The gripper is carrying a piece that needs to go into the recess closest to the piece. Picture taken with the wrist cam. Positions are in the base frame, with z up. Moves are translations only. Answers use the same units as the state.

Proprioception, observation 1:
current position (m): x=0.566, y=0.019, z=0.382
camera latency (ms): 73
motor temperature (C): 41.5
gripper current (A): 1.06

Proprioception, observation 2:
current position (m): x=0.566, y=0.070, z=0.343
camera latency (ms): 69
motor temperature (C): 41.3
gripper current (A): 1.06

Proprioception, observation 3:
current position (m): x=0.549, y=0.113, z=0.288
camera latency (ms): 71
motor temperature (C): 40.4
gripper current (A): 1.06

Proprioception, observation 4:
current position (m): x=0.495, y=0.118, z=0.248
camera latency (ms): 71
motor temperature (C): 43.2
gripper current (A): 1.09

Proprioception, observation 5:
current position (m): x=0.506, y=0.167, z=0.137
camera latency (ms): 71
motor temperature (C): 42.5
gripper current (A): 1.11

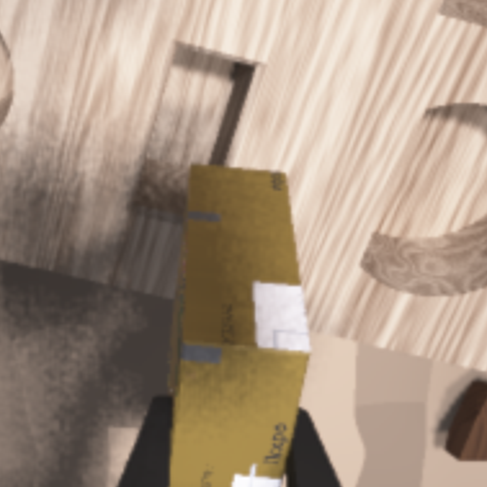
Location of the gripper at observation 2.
x=0.566, y=0.070, z=0.343
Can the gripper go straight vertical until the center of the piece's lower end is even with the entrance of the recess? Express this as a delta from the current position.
x=0.000, y=0.000, z=-0.055
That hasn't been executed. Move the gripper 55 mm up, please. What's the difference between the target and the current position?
x=0.000, y=0.000, z=0.055
